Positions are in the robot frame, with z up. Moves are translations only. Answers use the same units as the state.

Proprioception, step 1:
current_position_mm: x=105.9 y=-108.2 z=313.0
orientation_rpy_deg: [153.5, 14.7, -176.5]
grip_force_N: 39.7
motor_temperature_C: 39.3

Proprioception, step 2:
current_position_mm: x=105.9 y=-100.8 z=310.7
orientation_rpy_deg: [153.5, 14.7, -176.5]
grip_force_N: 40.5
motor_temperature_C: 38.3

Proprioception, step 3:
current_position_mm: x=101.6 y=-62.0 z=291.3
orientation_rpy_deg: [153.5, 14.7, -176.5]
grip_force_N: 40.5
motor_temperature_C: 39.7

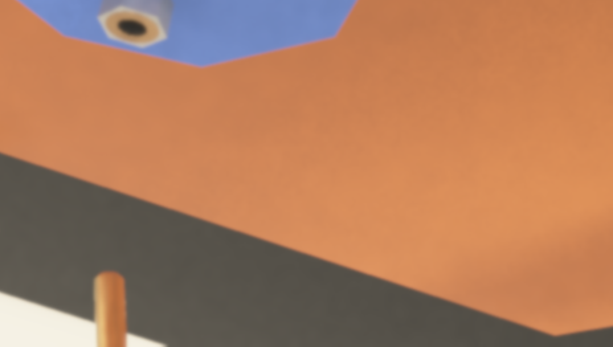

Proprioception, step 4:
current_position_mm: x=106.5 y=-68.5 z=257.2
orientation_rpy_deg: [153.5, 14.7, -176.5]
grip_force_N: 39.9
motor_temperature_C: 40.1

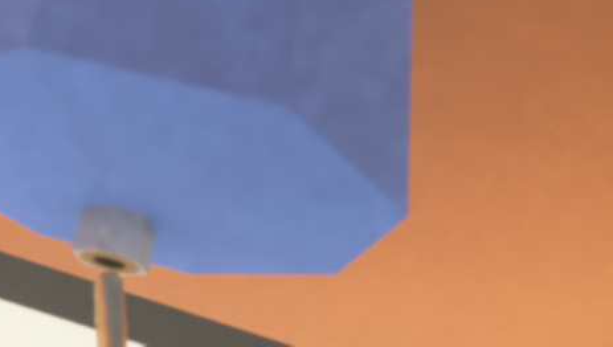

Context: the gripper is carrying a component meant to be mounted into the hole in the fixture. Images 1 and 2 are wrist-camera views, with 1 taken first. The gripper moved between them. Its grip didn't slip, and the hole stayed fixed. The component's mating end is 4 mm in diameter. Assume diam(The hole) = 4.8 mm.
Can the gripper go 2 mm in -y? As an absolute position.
x=106.5 y=-70.5 z=257.2
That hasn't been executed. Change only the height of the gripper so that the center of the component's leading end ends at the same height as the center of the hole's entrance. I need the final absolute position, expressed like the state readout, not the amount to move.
x=106.5 y=-68.5 z=255.4
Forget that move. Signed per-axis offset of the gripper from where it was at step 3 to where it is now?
x=4.9 y=-6.5 z=-34.1
